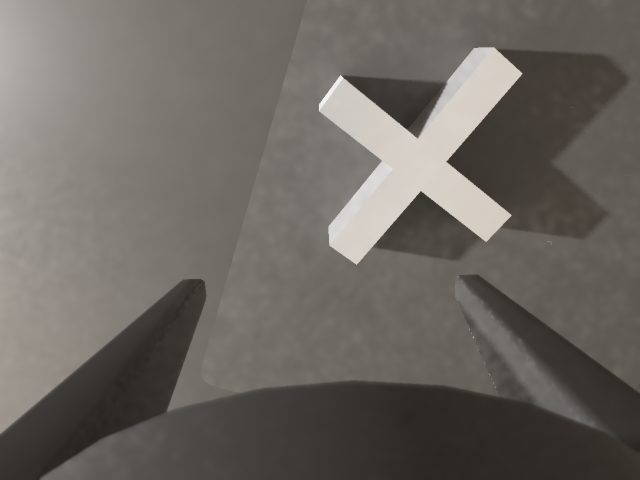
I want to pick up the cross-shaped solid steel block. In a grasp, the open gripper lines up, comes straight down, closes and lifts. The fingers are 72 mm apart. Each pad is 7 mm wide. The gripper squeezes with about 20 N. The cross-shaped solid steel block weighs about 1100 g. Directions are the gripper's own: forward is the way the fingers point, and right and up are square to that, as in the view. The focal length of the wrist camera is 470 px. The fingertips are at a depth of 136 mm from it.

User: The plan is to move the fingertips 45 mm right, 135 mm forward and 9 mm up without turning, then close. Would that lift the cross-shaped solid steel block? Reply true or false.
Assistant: true
